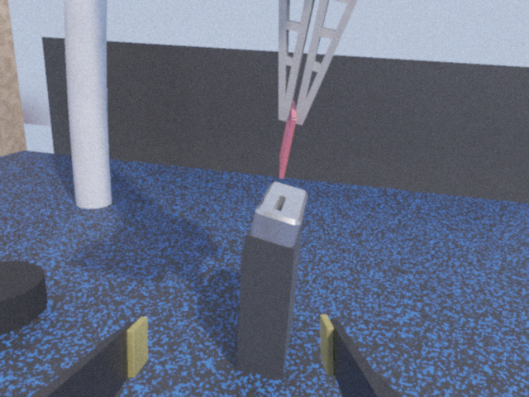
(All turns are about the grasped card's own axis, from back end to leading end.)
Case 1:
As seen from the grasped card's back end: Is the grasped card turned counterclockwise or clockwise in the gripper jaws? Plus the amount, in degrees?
counterclockwise, 9.8 degrees

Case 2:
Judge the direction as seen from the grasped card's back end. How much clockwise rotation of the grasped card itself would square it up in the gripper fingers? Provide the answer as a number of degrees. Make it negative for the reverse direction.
9.8
